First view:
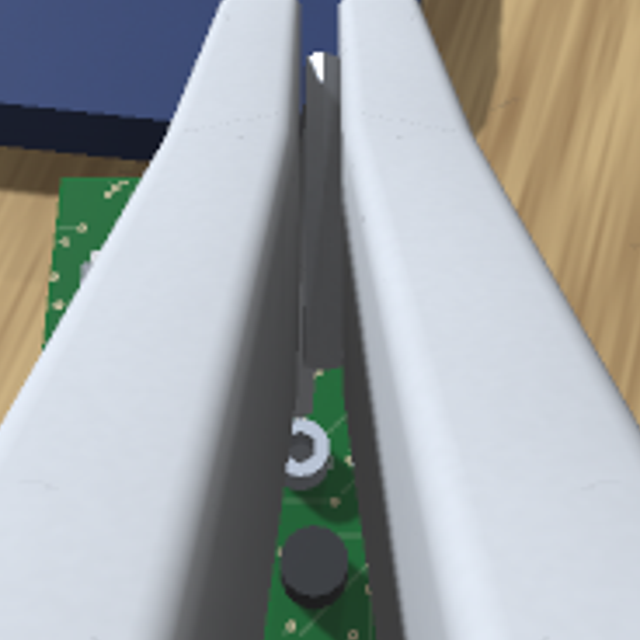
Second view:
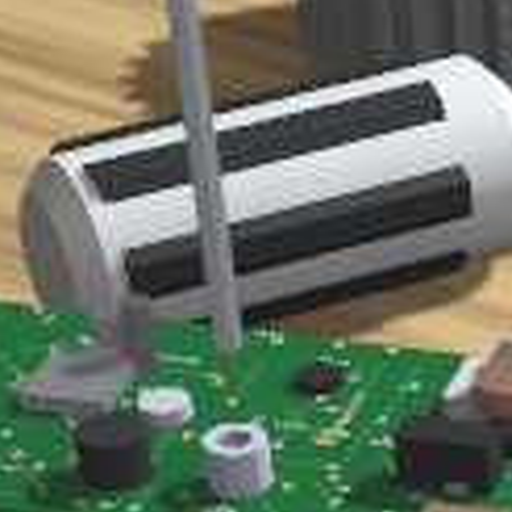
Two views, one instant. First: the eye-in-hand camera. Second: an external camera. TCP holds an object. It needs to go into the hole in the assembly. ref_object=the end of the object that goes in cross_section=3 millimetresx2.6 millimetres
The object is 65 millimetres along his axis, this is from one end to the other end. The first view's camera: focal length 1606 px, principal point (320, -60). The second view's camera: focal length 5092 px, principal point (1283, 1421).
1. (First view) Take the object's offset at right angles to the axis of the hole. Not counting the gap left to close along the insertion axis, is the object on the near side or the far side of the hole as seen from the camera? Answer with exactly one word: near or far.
far

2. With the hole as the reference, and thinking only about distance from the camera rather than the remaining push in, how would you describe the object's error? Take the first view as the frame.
Further from the camera than the target

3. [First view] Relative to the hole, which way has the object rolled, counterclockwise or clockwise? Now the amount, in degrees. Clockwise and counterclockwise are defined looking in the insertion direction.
Hard to tell from this view: somewhere between 10 degrees clockwise and 21 degrees counterclockwise. A closer look or another angle would help.

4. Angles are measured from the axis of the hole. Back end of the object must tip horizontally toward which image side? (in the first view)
Left

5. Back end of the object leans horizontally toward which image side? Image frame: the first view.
Right
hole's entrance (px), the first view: (300, 447)
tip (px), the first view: (299, 406)
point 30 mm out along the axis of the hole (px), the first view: (297, 332)
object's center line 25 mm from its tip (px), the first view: (307, 302)
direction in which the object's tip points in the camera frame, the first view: [-0.04, 0.61, 0.79]
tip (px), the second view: (229, 346)
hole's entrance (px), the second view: (234, 438)
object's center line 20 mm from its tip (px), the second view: (203, 157)
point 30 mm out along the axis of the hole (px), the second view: (199, 153)
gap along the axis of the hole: 10 mm
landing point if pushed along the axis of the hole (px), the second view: (240, 439)
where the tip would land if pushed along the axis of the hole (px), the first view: (300, 441)
